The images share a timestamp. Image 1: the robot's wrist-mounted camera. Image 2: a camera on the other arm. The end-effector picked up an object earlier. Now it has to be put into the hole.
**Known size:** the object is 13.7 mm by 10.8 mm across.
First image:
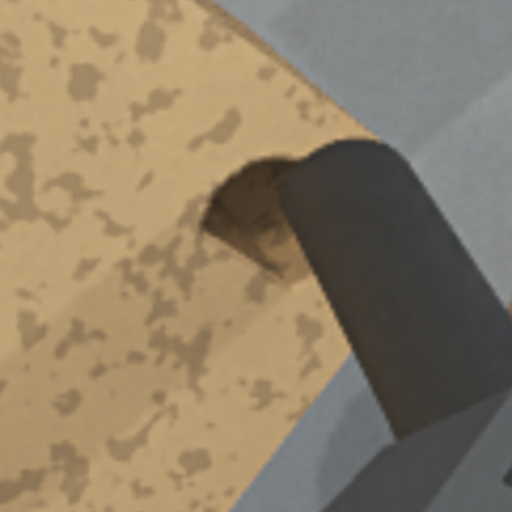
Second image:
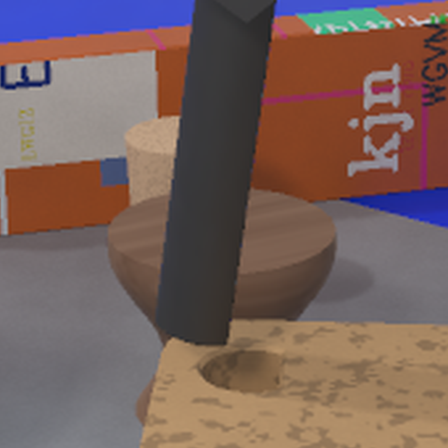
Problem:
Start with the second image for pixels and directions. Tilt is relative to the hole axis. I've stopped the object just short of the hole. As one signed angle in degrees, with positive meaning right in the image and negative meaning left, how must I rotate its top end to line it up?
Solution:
-8.2°
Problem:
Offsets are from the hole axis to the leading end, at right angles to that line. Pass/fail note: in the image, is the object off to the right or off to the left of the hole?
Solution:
Off to the left
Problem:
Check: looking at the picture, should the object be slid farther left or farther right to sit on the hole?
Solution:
Farther right
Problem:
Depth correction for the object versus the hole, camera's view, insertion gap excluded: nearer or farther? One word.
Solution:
nearer
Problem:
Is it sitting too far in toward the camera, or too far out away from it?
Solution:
Too far out away from it
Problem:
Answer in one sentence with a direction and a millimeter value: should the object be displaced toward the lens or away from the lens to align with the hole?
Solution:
It should be displaced 1.9 mm toward the lens.
